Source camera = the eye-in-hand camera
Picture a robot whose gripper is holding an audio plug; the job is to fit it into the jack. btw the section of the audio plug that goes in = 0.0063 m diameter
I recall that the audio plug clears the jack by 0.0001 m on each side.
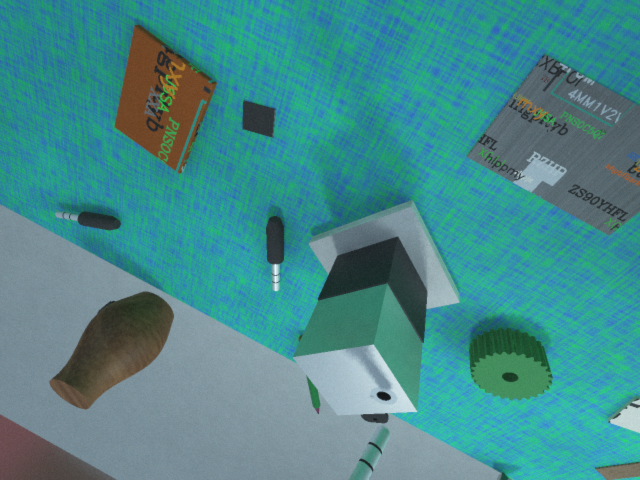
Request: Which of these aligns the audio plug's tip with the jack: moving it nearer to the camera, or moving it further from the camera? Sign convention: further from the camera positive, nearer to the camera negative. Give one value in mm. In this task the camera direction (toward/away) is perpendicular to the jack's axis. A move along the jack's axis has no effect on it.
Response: -3.0
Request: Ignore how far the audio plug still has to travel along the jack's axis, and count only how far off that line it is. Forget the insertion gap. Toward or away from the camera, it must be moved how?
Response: Toward the camera
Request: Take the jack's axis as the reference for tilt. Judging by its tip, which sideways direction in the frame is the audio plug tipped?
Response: Right
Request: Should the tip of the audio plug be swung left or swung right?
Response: It should be swung left.
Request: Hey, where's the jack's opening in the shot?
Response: (383, 396)
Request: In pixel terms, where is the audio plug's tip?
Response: (384, 429)
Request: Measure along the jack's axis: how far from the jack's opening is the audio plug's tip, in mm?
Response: 13.0 mm
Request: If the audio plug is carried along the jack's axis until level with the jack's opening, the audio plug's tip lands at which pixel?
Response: (389, 401)
